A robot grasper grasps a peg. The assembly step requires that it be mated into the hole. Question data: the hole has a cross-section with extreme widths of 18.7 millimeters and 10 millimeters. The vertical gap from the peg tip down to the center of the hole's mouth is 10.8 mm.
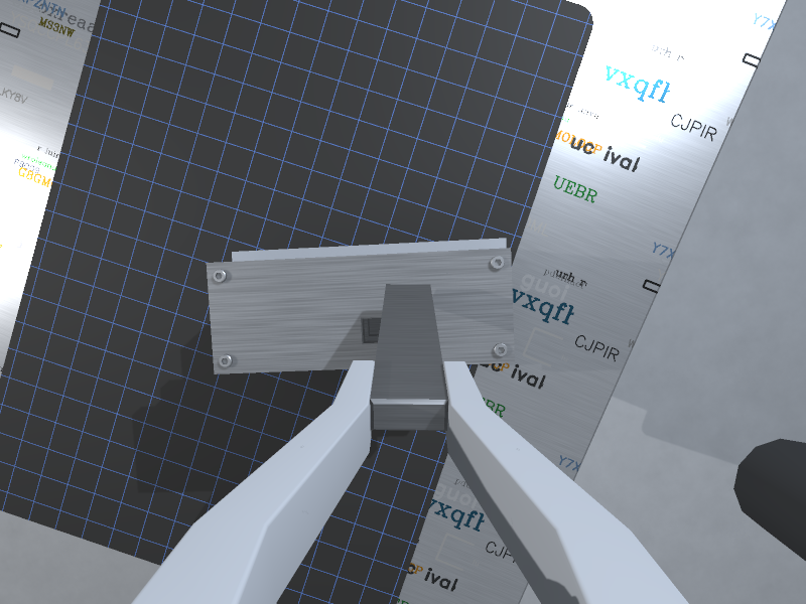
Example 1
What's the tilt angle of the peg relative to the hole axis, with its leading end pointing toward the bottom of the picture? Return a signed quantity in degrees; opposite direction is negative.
-16
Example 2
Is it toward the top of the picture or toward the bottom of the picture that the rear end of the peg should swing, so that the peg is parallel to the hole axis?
Up
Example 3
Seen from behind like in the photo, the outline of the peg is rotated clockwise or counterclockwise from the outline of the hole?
clockwise
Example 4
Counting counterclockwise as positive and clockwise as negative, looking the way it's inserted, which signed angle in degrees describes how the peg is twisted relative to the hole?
-3°
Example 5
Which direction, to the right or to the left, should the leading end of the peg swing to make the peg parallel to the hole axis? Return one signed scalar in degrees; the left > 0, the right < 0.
-1
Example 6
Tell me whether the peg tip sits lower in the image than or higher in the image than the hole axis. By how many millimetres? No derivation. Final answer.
Higher, 15.4 mm
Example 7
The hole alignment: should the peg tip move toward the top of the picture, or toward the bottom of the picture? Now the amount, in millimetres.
Down, 15.4 mm
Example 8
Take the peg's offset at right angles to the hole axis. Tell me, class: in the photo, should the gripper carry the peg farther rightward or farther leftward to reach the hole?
It should carry it farther leftward.
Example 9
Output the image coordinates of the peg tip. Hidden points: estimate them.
(408, 293)
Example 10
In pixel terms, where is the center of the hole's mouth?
(385, 330)
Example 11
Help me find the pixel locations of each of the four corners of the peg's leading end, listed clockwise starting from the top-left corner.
(388, 285), (428, 285), (427, 301), (388, 301)
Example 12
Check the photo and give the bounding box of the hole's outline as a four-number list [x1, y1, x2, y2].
[361, 316, 409, 343]
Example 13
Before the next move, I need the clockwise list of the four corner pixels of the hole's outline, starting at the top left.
(361, 318), (408, 316), (409, 341), (363, 343)
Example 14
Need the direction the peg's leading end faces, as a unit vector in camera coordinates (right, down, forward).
[0.02, -0.33, 0.94]
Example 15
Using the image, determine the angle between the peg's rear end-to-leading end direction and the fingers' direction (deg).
0 degrees
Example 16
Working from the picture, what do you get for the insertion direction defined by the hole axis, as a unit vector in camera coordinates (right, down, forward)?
[0.04, -0.06, 1.00]
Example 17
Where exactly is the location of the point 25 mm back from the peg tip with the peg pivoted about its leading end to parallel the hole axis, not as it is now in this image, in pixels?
(406, 298)
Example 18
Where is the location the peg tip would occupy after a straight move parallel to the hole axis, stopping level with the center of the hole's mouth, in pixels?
(408, 291)
